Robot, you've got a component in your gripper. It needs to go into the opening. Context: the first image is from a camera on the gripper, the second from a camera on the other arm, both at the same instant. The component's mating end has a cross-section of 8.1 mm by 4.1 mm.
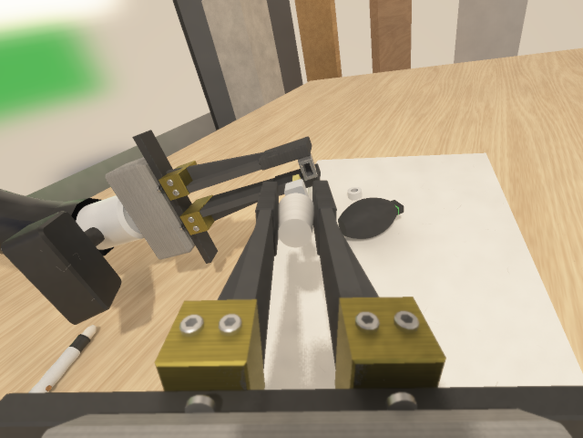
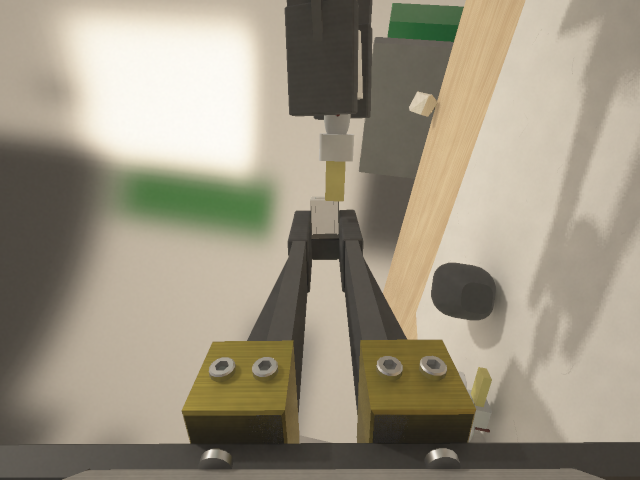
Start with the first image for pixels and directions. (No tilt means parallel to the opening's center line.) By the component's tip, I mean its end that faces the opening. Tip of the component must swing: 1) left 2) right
1
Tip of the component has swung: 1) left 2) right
2
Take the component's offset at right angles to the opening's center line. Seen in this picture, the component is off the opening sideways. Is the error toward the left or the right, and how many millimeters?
Toward the left, 7.3 mm
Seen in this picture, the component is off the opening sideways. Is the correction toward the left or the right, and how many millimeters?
Toward the right, 7.3 mm
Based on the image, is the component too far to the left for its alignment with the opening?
Yes
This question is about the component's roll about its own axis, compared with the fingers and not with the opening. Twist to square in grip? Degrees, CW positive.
+17.9°
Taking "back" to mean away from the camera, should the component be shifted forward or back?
forward
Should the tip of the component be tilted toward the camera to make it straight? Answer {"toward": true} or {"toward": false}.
{"toward": false}
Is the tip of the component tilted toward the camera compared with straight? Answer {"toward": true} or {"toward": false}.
{"toward": true}
